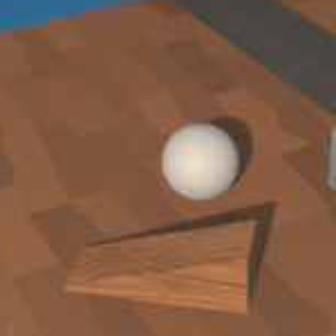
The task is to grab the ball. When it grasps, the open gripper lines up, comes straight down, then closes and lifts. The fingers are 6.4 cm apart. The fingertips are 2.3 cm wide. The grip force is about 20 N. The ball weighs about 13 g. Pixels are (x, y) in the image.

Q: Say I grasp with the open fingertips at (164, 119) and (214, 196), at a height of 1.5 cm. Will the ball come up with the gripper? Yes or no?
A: Yes
